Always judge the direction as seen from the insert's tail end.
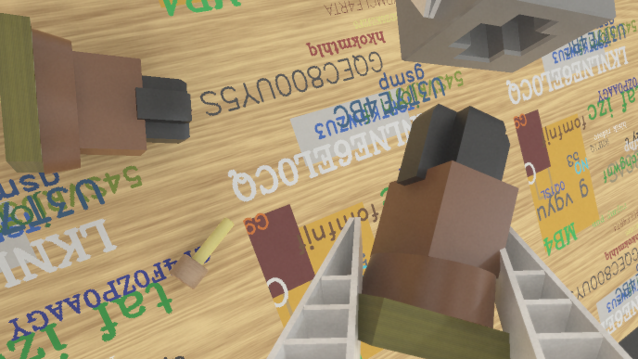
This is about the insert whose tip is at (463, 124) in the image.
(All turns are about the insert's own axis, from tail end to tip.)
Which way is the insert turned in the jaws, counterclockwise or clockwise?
Clockwise

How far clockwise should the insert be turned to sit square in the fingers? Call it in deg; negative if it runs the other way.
-25
